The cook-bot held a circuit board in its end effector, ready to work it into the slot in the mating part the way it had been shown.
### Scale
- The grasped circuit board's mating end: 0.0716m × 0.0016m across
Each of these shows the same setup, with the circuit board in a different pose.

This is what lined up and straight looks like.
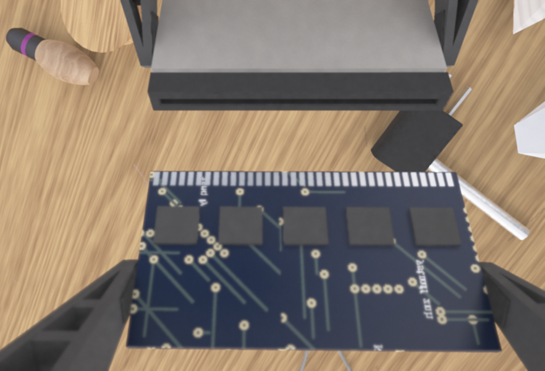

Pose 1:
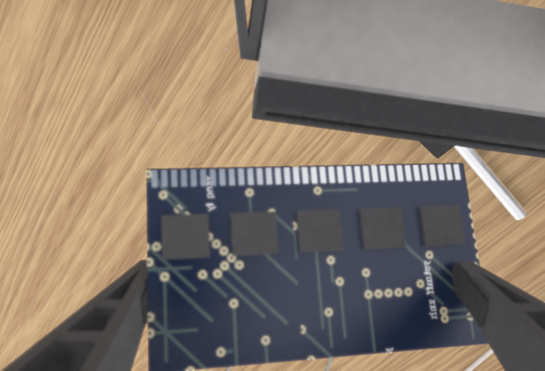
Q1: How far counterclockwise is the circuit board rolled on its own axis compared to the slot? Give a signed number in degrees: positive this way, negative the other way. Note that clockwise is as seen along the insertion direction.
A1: -1

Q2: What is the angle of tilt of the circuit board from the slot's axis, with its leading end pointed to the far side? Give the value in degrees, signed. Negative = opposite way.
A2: -6

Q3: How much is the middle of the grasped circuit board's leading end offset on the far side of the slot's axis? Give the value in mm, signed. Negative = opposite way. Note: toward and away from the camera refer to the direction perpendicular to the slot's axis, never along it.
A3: -8.2

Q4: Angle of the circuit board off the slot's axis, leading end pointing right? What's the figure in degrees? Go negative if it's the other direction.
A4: -7

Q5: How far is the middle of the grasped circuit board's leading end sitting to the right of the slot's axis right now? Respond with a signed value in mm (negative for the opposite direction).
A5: -23.1

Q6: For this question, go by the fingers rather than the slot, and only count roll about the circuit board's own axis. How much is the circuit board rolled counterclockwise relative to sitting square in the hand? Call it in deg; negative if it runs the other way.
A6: -9

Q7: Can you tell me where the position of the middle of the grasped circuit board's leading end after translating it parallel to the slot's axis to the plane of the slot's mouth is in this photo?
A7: (314, 123)

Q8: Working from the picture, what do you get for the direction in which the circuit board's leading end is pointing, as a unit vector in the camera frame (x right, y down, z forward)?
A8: [-0.06, -0.98, 0.20]

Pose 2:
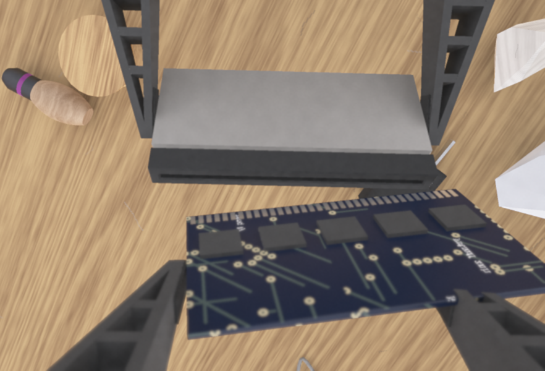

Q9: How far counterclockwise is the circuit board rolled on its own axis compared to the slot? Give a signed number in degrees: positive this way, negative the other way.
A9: +2

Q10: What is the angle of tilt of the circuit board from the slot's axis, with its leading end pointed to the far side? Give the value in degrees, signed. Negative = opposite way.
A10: +30

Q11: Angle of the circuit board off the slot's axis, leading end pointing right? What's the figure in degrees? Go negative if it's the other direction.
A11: -12

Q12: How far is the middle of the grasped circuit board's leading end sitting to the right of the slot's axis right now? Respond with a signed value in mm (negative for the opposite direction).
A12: +8.1

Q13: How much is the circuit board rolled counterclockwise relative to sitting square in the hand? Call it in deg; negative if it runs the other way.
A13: +2

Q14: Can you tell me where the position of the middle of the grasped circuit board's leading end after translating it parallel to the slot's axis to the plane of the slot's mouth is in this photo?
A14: (322, 178)

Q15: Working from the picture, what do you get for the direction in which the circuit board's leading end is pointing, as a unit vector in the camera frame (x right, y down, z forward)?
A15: [-0.13, -0.45, 0.89]

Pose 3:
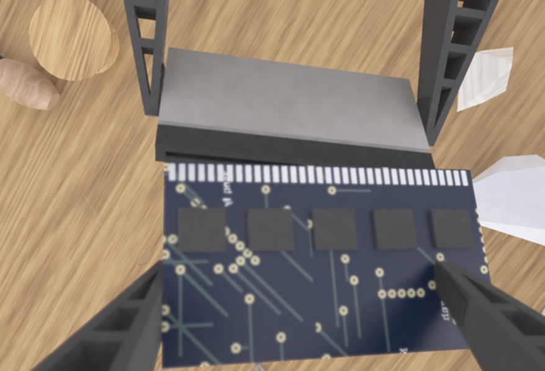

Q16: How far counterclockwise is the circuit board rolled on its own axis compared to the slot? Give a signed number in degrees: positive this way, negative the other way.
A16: -1

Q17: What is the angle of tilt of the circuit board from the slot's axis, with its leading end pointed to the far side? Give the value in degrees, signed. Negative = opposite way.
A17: -18

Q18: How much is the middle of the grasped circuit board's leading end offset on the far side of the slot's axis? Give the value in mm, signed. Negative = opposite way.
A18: -16.8

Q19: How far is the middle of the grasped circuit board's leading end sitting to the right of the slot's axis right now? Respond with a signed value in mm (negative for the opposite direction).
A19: +6.8

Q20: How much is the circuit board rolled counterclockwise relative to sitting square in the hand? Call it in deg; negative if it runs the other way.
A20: -12

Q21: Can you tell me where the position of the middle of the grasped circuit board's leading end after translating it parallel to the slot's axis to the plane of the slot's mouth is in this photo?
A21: (321, 124)

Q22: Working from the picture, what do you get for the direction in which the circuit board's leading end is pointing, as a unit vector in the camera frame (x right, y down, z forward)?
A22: [-0.04, -0.96, 0.27]

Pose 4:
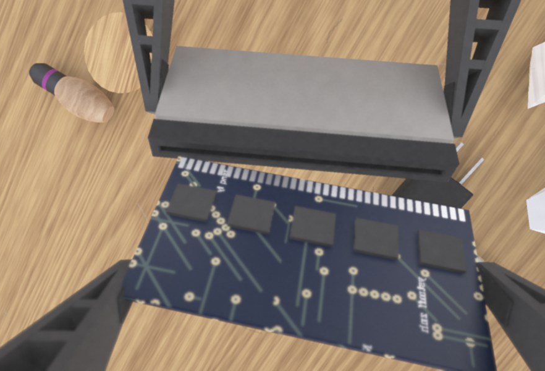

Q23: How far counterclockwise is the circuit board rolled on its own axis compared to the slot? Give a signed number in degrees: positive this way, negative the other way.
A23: -2

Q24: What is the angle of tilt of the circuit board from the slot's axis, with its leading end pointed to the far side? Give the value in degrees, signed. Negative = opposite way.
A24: +7

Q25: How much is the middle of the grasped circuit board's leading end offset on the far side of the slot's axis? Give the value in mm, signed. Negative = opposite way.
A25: +0.9

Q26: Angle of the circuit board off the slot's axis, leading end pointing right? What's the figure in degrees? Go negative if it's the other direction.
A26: +5

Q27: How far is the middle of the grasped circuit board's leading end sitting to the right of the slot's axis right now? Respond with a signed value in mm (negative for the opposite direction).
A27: +5.1

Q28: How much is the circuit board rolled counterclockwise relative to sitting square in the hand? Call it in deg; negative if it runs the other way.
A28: -4

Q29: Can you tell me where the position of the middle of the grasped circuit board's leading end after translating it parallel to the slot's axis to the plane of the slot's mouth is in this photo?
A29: (319, 163)

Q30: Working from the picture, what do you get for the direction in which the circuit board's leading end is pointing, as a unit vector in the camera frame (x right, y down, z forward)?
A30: [0.20, -0.72, 0.66]

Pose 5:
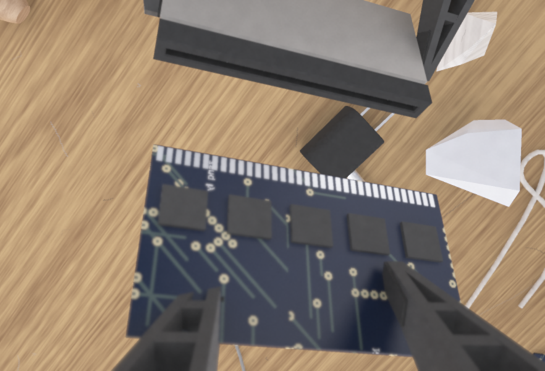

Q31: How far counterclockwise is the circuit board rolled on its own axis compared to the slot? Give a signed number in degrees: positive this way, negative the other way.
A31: 0

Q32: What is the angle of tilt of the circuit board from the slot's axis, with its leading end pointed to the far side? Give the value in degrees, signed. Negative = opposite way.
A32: 0

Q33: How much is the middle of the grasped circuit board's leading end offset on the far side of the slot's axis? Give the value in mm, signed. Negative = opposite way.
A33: 0.0

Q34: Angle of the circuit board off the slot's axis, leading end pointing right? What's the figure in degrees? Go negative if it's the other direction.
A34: 0

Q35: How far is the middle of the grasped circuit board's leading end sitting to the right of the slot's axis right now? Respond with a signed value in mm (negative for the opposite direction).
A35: 0.0

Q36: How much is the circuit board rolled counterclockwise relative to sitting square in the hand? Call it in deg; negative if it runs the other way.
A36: -18

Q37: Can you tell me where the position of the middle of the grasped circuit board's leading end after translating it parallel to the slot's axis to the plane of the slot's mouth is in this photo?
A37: (300, 83)

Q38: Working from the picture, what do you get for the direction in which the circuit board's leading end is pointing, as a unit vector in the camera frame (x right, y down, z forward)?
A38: [0.01, -0.87, 0.49]
